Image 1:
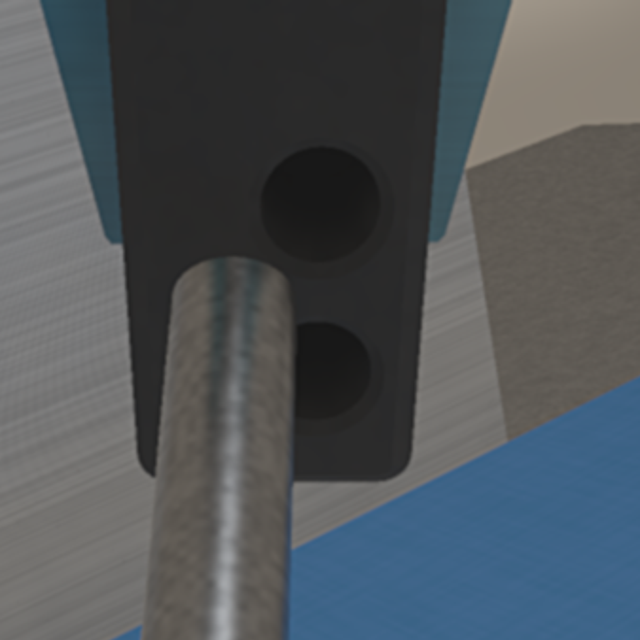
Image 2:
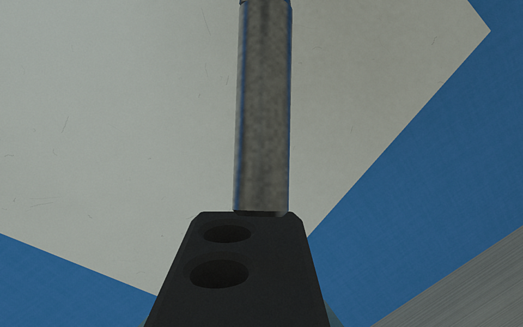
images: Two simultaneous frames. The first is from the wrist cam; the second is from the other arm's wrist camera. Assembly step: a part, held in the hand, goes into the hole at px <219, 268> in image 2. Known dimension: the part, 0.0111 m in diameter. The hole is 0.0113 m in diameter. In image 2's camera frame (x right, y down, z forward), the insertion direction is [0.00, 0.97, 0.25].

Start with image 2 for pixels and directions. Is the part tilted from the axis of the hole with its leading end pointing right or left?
Left

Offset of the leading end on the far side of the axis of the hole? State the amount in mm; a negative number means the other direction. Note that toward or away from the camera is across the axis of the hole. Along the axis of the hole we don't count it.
4

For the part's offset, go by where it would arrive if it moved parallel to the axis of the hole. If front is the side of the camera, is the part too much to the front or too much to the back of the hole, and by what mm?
Too much to the back, 4 mm.

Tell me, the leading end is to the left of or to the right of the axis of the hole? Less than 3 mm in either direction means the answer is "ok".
Right

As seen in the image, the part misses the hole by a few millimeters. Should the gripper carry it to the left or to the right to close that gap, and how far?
To the left, 8 mm

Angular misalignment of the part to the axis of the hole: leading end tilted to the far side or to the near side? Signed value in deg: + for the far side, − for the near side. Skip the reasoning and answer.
-20

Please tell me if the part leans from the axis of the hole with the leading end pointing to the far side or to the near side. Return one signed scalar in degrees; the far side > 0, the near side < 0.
-20

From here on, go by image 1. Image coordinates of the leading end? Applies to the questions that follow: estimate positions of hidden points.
(235, 294)

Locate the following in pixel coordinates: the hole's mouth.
(320, 211)

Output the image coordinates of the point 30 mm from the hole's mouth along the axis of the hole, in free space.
(333, 363)

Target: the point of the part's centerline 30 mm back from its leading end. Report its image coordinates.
(219, 573)

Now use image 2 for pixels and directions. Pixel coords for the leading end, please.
(260, 215)

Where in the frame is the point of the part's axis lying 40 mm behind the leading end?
(265, 20)

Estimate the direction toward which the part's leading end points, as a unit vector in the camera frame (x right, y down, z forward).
[-0.03, 0.99, -0.10]

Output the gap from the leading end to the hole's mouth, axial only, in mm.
9 mm

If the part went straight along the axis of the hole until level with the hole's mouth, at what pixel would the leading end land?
(260, 257)

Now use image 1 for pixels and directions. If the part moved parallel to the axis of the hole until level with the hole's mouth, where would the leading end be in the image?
(237, 253)
